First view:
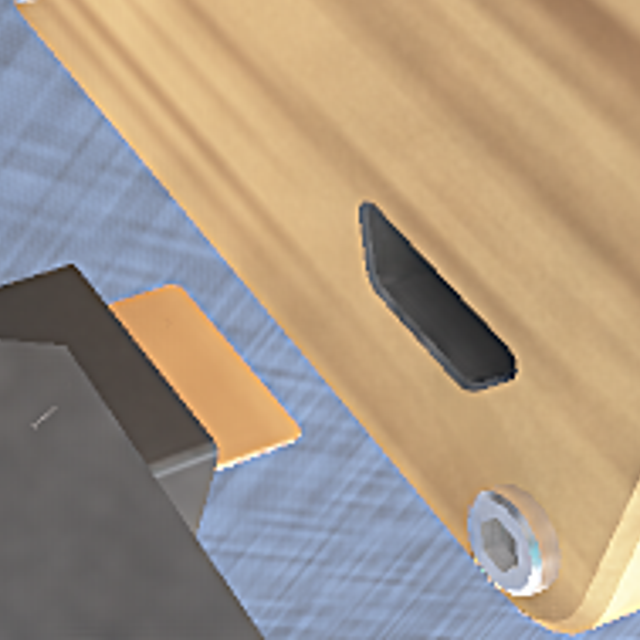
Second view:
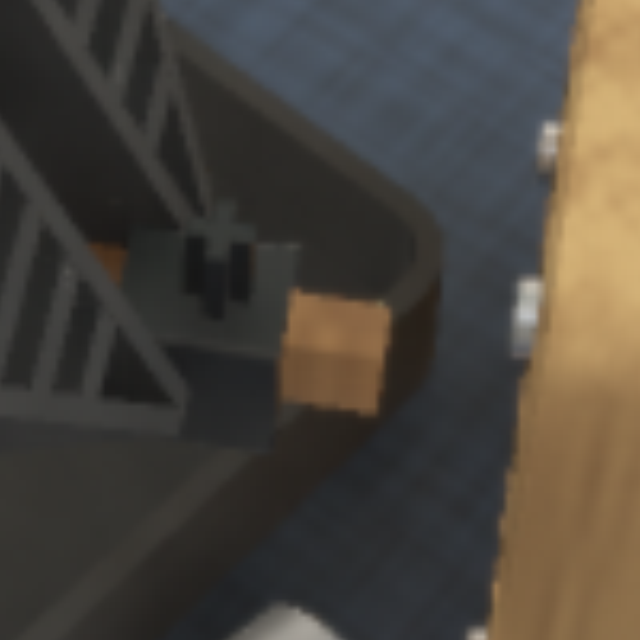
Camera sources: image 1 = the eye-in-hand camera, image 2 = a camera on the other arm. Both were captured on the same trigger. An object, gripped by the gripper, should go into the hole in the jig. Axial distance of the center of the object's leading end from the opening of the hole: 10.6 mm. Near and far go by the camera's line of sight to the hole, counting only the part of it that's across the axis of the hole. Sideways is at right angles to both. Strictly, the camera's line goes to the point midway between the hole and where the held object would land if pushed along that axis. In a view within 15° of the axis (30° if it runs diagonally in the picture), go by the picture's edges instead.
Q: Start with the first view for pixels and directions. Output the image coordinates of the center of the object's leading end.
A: (232, 375)
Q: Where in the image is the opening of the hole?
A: (427, 306)
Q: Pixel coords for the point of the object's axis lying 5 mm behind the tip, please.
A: (159, 401)
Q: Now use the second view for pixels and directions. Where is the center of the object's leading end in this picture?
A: (382, 368)
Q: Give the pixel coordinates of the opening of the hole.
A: (535, 321)
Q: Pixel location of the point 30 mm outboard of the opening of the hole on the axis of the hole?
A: (136, 262)
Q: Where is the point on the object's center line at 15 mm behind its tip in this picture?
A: (183, 337)
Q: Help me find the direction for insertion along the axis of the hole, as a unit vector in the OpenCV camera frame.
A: [0.98, 0.14, -0.16]
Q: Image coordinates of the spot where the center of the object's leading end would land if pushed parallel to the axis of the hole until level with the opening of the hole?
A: (525, 390)
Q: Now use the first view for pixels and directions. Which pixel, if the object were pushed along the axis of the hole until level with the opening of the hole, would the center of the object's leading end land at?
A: (380, 329)
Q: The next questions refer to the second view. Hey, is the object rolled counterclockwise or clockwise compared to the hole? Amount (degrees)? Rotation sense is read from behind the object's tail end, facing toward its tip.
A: 0°
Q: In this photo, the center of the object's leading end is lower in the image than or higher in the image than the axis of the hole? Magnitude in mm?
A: lower, 5.1 mm
